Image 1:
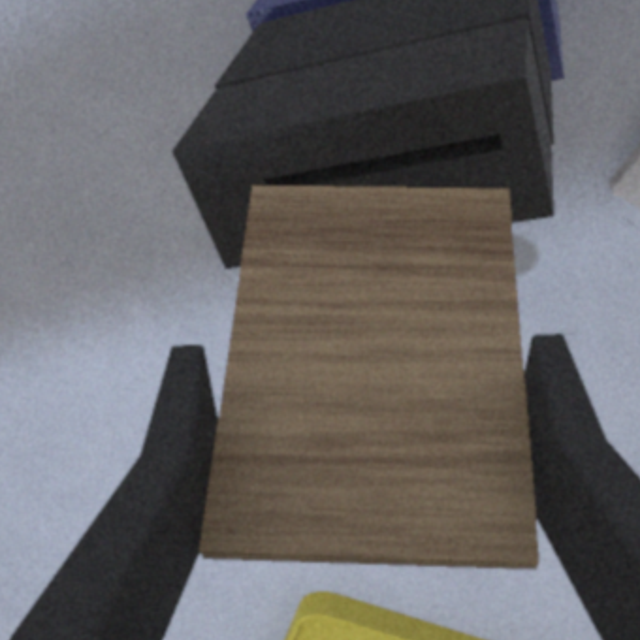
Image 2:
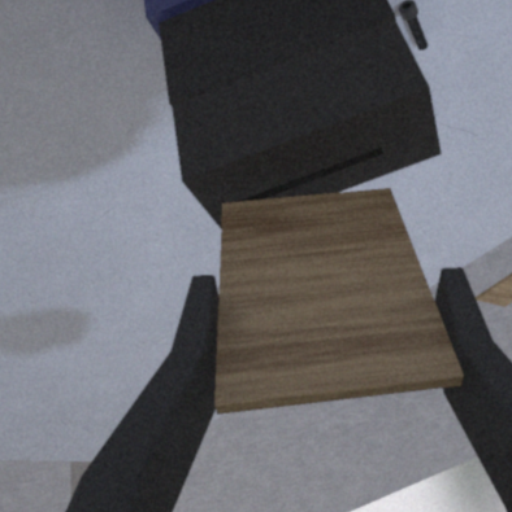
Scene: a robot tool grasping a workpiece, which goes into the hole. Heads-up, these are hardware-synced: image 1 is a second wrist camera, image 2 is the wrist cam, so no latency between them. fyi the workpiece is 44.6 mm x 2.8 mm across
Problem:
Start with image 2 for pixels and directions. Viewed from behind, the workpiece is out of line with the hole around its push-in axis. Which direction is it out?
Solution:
Clockwise

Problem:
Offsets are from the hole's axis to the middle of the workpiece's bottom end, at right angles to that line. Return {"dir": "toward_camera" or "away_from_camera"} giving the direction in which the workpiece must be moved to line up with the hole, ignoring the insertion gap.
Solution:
{"dir": "away_from_camera"}

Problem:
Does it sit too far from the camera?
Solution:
No.

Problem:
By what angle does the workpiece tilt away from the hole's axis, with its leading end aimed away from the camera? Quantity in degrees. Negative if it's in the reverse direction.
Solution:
20

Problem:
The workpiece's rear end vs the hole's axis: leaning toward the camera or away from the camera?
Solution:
Toward

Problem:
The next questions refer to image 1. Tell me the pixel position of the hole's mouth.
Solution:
[379, 164]

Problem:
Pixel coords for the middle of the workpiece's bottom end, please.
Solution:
[379, 191]

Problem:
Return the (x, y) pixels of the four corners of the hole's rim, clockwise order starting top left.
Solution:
[263, 179], [499, 133], [503, 149], [269, 193]

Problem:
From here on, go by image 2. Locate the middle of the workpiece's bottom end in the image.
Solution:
[307, 199]

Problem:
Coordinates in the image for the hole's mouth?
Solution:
[305, 179]

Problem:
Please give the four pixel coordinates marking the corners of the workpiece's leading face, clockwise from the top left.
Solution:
[222, 203], [390, 187], [389, 196], [223, 211]

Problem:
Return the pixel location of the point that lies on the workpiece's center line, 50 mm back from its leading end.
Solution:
[331, 337]

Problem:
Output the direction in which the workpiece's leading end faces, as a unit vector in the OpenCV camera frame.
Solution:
[-0.11, -0.57, 0.81]

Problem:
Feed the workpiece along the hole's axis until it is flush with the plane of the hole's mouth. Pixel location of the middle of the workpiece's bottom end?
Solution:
[301, 177]

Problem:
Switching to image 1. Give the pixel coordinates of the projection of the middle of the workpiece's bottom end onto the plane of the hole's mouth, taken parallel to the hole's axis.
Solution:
[385, 170]
